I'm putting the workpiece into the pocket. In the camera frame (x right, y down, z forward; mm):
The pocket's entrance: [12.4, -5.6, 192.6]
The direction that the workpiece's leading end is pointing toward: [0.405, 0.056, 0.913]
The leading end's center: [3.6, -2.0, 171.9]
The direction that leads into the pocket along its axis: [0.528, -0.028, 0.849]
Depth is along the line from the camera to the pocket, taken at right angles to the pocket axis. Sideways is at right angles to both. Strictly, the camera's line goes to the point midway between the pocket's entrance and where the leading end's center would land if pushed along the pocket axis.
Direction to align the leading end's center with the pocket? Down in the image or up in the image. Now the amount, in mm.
Up, 2.9 mm
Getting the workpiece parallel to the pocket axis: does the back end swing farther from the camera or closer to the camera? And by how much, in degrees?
Farther, 8.0 deg
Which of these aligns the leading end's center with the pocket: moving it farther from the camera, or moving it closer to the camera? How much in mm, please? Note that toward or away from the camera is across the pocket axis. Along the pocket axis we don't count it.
Farther, 3.4 mm
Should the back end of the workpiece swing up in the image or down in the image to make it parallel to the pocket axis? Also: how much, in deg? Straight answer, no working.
Down, 4.7 deg
